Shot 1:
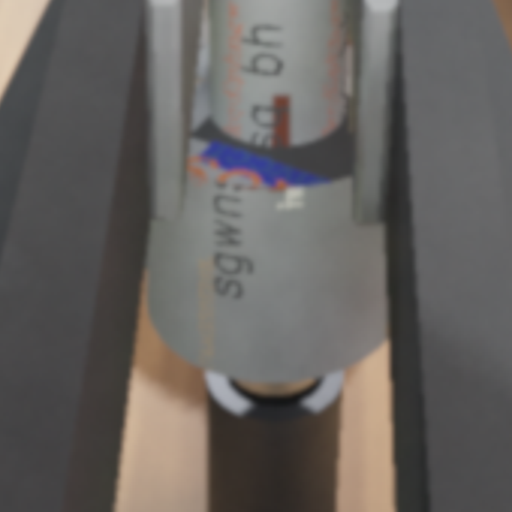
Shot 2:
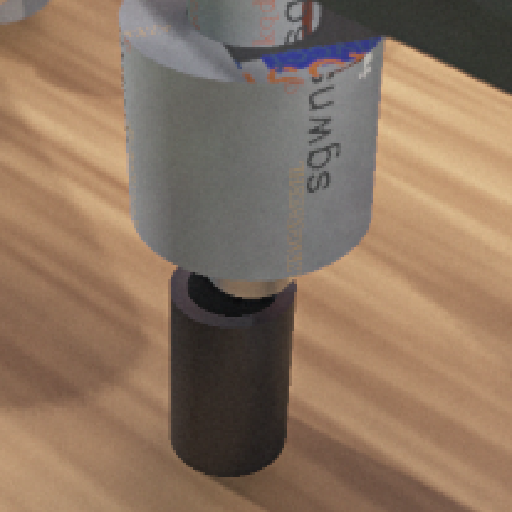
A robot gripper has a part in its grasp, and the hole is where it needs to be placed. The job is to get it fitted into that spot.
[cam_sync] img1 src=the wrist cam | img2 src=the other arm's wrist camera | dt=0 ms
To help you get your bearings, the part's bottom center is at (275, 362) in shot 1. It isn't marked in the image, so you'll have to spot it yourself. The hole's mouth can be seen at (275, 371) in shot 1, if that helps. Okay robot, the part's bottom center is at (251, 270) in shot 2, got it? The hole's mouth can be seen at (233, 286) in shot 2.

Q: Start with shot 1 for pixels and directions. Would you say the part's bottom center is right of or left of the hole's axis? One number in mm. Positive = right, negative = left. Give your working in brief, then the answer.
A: Bottom at (275, 362), hole at (275, 371)
Gap along the axis ≈ 3.5 mm
Pushed straight in, it lands at (274, 389)
Its miss has a component of 0.5 px left
Scale that way ≈ 10.6 px/mm
Offset = 0.5 / 10.6 = 0.0 mm
Answer: 0.0
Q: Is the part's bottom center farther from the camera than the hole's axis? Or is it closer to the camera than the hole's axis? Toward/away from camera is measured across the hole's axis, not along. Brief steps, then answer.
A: Shot 1: bottom at (275, 362), hole at (275, 371)
Shot 2: bottom at (251, 270), hole at (233, 286)
Let g be the gap along the axis, d the offset away from shot 1's camera, and s the offset to the right in shot 1
s ≈ 0.0 mm
In shot 1 it looks 0.9 mm out along the axis: 0.73 g + 0.69 d = 0.9
In shot 2 it looks 1.8 mm across the axis (right is positive): -0.76 d + 0.65 s = 1.8
Solving: g = 3.5 mm, d = -2.4 mm
Answer: closer
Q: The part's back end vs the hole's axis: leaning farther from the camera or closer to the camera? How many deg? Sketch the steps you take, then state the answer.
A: If it were straight, the part would be seen about 47° from end-on
It's seen about 48° from end-on
Its back end leans 48 - 47 = 1° farther from the camera, so its bottom points closer to the camera
Answer: 1° farther
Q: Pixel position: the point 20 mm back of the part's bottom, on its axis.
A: (277, 188)
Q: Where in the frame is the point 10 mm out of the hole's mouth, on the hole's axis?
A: (277, 291)
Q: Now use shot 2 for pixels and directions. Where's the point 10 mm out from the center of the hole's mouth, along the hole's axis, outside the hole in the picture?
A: (235, 207)
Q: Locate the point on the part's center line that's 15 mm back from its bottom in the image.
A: (252, 145)
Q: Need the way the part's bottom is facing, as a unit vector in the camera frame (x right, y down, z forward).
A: [-0.06, 0.80, 0.59]
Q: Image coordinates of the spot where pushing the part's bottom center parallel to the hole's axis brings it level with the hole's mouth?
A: (250, 296)
